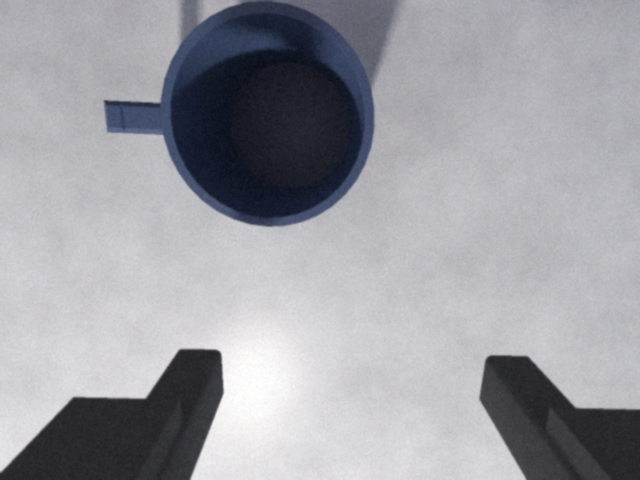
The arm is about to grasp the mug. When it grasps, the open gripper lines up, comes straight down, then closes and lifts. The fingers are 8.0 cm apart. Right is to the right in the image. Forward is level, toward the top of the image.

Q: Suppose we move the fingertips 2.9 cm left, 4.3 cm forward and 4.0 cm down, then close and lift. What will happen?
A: It slips out as the fingers close.

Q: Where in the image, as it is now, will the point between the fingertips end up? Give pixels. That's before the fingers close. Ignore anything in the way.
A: (273, 212)

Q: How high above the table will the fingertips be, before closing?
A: 8.3 cm
